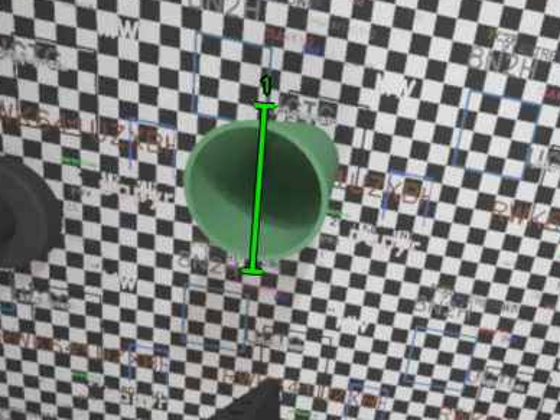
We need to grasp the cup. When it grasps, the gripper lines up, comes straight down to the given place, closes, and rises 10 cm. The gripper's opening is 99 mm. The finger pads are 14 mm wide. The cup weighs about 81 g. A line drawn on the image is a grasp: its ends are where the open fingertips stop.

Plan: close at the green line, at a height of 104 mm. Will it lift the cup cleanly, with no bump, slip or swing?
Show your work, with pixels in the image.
Open fingertips: (252, 271) and (264, 105)
Way in: clear.
The fingers overlap it by 7 mm from their tips.
Width at the pads: 79 mm
Once gripped, the pads press on it head-on.
Weight: about 81 g
Center of mass: (283, 173), 9 mm horizontally from the middle of where it's gripped
The pads can hold that.
Answer: Yes.
